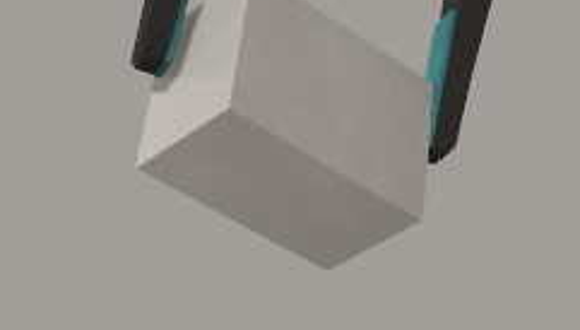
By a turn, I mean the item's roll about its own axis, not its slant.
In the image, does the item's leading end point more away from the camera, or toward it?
toward

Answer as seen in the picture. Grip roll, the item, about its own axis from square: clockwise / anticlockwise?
clockwise

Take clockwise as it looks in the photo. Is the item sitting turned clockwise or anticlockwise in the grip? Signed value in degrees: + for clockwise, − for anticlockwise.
19
